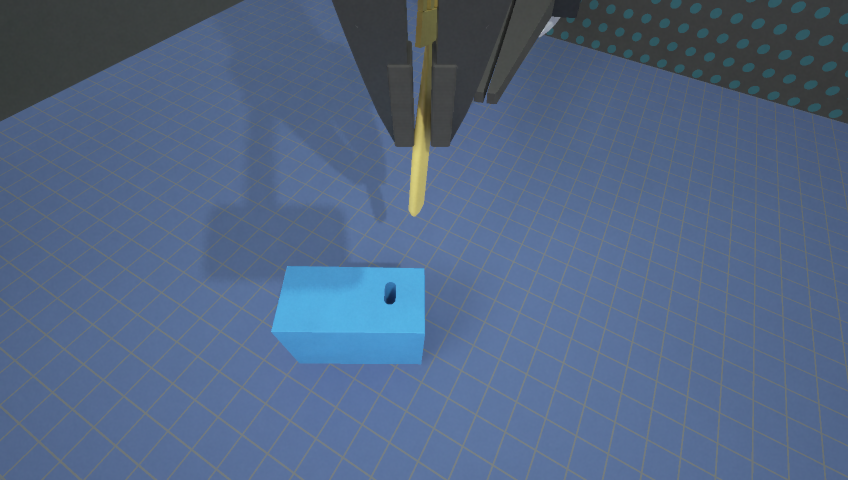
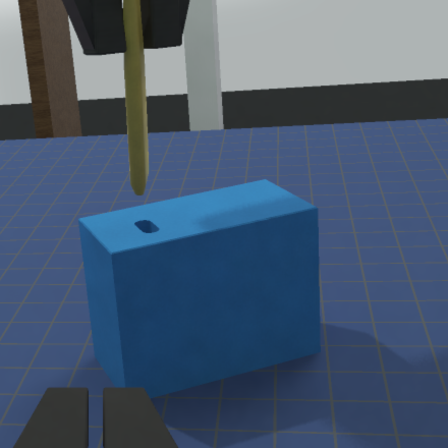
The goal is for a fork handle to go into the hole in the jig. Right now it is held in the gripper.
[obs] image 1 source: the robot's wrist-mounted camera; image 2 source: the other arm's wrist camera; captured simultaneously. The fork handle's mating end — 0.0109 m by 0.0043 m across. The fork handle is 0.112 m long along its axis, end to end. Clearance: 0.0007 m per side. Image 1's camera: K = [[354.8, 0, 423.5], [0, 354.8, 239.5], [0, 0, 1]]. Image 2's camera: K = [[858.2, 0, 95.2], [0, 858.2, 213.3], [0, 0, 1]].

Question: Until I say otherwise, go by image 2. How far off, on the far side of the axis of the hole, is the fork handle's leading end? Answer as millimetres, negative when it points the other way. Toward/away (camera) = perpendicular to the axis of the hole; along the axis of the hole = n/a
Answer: -34
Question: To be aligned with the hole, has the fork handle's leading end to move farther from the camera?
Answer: Yes
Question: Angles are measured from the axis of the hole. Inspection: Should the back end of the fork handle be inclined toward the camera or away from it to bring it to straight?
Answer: The back end should be inclined 14° away from the camera.
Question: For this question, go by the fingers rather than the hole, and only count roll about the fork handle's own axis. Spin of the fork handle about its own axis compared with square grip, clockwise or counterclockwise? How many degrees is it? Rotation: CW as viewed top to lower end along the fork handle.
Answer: 27 deg clockwise
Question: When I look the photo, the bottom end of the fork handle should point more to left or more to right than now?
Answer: right
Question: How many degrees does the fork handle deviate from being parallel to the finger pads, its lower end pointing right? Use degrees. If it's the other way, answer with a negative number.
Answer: 5
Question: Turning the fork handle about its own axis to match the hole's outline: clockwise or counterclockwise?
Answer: Counterclockwise
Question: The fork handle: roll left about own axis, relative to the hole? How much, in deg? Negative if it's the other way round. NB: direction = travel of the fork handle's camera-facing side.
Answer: 28
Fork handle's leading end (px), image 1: (415, 212)
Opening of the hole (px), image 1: (390, 293)
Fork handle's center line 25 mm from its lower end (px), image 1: (419, 167)
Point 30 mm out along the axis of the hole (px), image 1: (387, 261)
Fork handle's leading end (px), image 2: (140, 189)
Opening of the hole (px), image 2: (146, 226)
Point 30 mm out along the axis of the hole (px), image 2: (138, 135)
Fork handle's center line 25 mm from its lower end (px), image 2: (136, 107)
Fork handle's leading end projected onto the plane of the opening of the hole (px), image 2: (147, 269)
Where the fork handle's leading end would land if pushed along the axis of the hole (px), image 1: (414, 240)
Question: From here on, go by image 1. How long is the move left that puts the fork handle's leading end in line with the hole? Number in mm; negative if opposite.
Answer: 13
